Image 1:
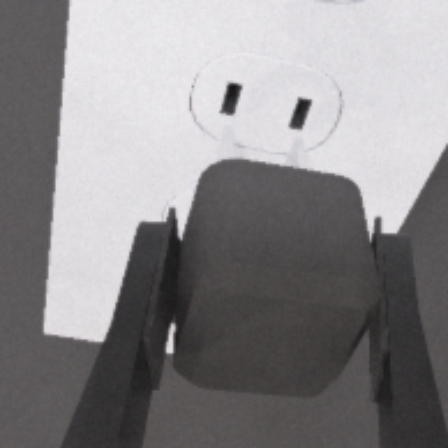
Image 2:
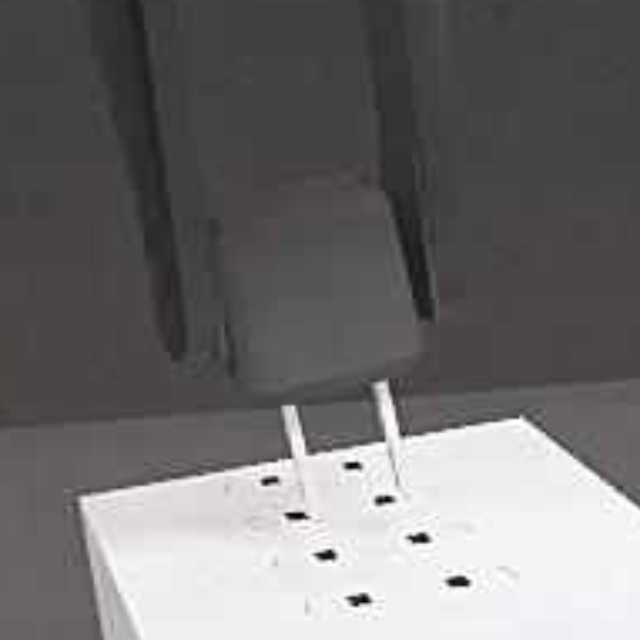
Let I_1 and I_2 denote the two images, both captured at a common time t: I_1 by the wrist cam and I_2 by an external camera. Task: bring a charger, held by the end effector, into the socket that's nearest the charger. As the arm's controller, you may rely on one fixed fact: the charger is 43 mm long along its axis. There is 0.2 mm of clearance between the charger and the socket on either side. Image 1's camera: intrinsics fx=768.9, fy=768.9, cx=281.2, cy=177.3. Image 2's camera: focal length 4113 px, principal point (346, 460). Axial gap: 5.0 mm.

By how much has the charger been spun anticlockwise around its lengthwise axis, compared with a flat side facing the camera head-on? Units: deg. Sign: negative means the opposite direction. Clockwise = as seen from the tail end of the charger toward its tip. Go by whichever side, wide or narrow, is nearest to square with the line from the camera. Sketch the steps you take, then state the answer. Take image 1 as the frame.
Across its tip, its midline runs from (220, 136) to (298, 150)
Square to the camera, that would run from (220, 146) to (299, 140)
So it's rolled about 18° clockwise
Final answer: -18
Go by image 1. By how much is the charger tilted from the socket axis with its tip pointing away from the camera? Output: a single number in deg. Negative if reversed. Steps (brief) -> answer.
If it were straight, the charger would be seen about 42° from end-on
It's seen about 41° from end-on
Its tail end leans 42 - 41 = 1° nearer to the camera, so its tip points further from the camera
Final answer: 1
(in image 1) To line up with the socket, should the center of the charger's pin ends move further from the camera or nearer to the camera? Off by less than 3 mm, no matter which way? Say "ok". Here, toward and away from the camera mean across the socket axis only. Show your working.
Image 1: tip at (259, 143), socket at (265, 106)
Image 2: tip at (360, 505), socket at (372, 546)
Let g be the gap along the axis, d the offset away from image 1's camera, and s the offset to the right in image 1
s ≈ -0.7 mm
In image 1 it looks 6.6 mm out along the axis: 0.64 g + 0.77 d = 6.6
In image 2 it looks 5.7 mm out along the axis: 0.98 g + 0.18 d - 0.06 s = 5.7
Solving: g = 5.0 mm, d = 4.5 mm
Final answer: Nearer
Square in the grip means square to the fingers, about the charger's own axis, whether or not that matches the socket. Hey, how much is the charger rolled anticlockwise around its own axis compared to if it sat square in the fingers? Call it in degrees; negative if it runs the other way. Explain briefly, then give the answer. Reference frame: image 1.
Across its tip, its midline runs from (220, 136) to (298, 150)
Square in the fingers, that would run from (219, 144) to (299, 142)
So it's rolled about 15° clockwise
Final answer: -15
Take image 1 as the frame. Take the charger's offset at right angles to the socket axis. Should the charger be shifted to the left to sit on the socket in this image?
No
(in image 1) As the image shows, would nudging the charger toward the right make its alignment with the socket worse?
No
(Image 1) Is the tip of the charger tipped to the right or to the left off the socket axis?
Left
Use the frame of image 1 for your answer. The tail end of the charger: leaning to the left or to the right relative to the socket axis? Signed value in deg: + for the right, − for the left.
5
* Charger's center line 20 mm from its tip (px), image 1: (266, 226)
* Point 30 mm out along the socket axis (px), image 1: (258, 233)
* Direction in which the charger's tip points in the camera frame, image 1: [-0.07, -0.69, 0.72]
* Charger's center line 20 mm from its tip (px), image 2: (326, 364)
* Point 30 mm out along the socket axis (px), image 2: (336, 328)
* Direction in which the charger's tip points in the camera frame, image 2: [0.23, 0.95, 0.21]
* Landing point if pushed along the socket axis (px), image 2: (366, 541)
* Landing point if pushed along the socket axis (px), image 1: (261, 125)
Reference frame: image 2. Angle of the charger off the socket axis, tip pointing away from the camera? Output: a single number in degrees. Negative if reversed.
3
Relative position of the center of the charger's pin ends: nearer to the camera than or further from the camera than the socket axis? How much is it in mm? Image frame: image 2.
4.4 mm further
